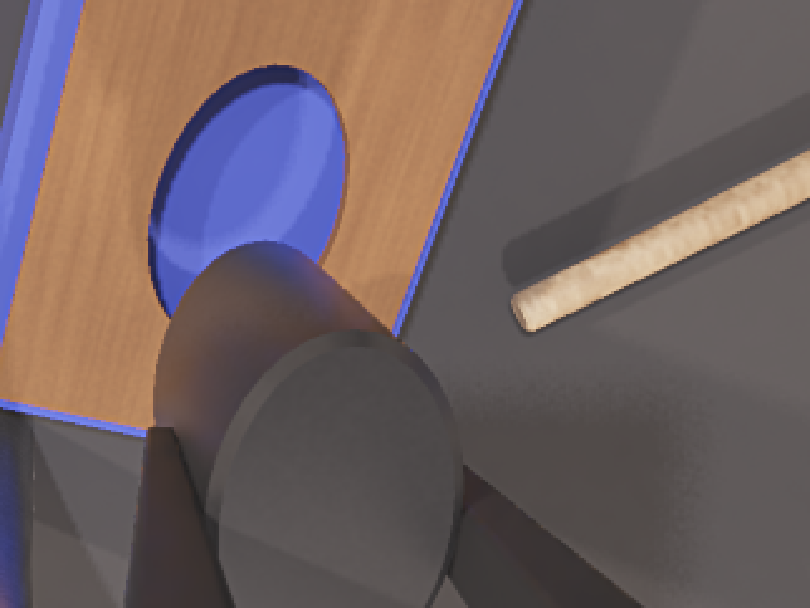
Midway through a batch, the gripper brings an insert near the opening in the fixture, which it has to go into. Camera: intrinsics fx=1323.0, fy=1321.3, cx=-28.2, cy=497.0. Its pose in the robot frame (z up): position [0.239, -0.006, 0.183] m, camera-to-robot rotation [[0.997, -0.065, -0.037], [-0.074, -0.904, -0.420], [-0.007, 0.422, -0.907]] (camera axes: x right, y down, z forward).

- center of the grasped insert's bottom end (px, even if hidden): [249, 387]
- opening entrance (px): [247, 211]
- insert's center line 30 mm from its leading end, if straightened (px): [310, 500]
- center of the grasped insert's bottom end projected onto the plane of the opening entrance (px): [219, 328]

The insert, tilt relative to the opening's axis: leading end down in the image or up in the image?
down

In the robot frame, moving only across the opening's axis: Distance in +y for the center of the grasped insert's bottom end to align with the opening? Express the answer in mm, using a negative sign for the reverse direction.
14.7

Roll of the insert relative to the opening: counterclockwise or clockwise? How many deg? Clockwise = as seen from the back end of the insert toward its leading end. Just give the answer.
counterclockwise, 12°

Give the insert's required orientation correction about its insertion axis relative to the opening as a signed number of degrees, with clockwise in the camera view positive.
12°

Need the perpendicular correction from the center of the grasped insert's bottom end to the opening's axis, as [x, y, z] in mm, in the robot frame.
[3.4, 14.7, 0.0]

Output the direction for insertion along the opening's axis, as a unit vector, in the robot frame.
[0.00, 0.00, -1.00]

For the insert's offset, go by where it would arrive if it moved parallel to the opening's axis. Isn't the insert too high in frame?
No

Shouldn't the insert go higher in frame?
Yes

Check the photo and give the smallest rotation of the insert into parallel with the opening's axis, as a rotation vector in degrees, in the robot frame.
[3, 0, 0]
